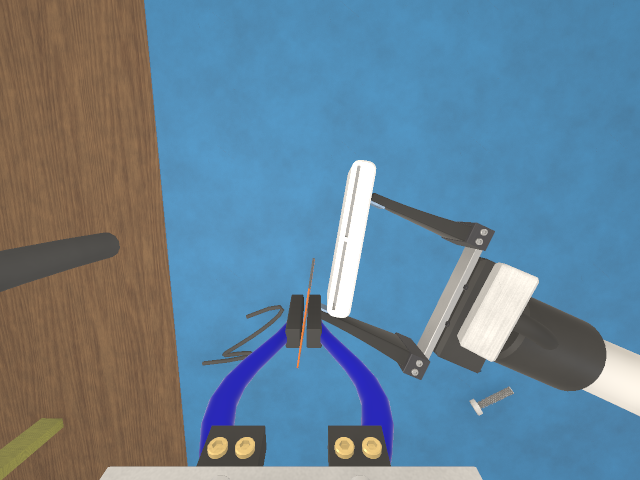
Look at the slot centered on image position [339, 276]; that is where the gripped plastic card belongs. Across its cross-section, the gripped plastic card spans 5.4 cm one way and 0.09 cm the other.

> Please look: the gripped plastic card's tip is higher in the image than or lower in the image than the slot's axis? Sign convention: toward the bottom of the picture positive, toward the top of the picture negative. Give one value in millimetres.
12.4
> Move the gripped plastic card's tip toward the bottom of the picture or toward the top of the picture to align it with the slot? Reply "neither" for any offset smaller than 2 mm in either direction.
up
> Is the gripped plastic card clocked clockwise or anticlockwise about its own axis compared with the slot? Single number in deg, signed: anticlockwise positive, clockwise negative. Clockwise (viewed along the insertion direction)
1
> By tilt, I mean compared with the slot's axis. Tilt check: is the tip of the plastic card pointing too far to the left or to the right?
left
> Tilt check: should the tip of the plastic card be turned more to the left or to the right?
right
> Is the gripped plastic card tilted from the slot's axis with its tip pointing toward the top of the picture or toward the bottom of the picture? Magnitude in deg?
down, 8°
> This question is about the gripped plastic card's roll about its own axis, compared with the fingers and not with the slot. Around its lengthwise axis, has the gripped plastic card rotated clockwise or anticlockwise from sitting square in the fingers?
clockwise
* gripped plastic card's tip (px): (309, 292)
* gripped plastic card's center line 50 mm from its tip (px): (307, 302)
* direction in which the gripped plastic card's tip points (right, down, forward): [0.00, 0.06, 1.00]
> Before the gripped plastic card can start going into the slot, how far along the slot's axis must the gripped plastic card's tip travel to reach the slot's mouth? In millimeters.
Can't tell exactly when looking along the axis: roughly 0 to 12 mm. A side view would settle it.
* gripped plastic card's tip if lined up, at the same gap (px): (339, 277)
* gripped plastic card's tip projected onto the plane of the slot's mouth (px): (309, 291)
